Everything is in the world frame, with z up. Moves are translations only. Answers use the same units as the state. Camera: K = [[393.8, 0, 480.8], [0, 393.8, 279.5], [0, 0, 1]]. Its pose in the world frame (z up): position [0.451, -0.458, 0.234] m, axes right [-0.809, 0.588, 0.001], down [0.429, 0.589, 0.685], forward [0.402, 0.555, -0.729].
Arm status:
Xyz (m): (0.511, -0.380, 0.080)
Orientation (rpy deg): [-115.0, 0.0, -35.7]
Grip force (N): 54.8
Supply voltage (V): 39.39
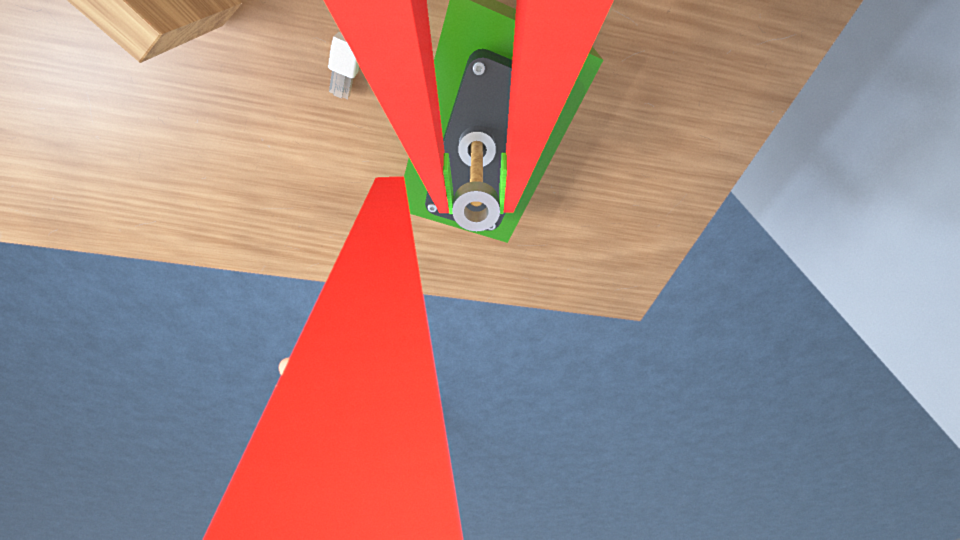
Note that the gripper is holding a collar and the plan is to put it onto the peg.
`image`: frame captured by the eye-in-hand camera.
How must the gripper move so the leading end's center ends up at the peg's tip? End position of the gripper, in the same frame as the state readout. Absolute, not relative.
(0.512, -0.379, 0.079)
